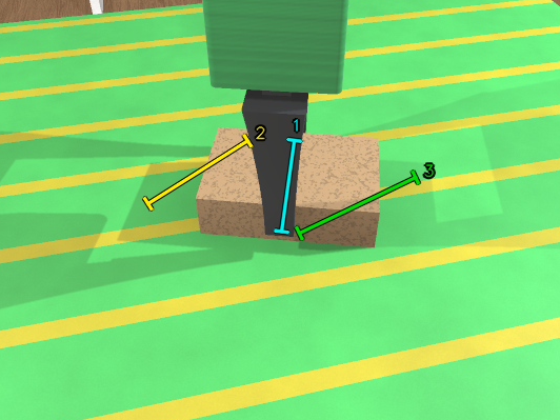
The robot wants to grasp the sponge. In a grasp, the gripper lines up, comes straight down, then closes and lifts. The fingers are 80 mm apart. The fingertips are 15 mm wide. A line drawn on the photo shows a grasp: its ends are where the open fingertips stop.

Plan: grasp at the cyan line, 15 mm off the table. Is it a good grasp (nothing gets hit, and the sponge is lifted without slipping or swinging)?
Yes
